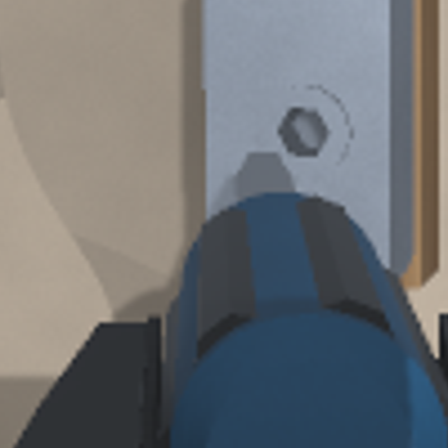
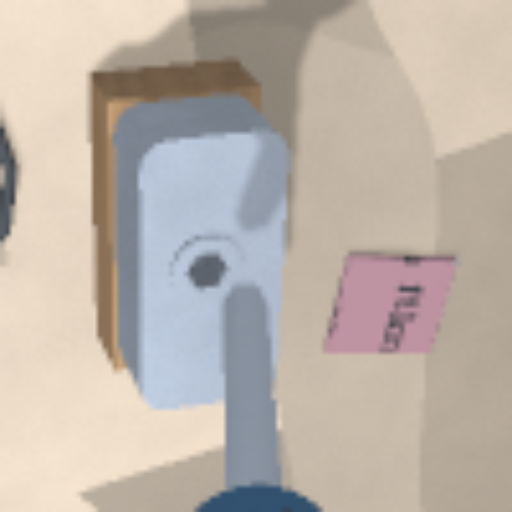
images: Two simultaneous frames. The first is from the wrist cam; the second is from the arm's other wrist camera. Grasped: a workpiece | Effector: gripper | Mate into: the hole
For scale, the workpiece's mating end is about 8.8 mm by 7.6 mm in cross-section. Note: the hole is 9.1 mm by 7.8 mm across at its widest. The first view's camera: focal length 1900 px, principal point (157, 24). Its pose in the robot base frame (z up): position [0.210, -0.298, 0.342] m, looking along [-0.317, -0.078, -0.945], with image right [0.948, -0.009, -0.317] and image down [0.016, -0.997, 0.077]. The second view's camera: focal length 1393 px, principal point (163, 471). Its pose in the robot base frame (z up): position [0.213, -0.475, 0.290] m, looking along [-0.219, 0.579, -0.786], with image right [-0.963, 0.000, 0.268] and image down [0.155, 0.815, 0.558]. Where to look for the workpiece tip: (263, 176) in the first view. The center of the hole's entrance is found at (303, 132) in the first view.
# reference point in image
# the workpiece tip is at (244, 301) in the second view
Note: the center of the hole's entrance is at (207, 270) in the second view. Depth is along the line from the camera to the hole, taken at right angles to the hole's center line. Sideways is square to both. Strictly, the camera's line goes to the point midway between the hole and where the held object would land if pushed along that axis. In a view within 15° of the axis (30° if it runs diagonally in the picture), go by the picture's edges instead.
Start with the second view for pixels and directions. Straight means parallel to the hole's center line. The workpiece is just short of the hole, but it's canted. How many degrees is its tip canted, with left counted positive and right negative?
-14°

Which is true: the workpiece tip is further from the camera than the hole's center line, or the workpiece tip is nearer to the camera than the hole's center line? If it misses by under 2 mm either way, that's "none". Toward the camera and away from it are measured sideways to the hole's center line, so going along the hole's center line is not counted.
Nearer

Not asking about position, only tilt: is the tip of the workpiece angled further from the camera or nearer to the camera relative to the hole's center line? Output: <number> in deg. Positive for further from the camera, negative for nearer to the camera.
9

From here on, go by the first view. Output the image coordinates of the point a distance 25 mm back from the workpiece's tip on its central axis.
(268, 206)

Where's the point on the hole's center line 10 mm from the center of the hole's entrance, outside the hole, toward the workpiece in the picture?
(288, 140)

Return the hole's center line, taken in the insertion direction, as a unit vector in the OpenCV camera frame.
[0.32, -0.08, 0.95]

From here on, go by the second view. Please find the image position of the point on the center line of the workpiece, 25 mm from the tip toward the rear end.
(248, 366)

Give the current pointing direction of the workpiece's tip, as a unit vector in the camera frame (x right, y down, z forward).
[0.02, -0.57, 0.82]

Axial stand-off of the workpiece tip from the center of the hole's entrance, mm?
21.8 mm

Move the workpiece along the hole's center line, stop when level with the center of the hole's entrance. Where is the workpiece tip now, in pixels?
(211, 252)

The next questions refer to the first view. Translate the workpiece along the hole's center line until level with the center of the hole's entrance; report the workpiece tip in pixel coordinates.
(298, 156)

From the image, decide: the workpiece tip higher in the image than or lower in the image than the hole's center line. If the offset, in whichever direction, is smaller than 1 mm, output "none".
Lower

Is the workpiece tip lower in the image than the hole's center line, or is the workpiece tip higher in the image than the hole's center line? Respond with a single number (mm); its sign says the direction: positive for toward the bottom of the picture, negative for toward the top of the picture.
3.1
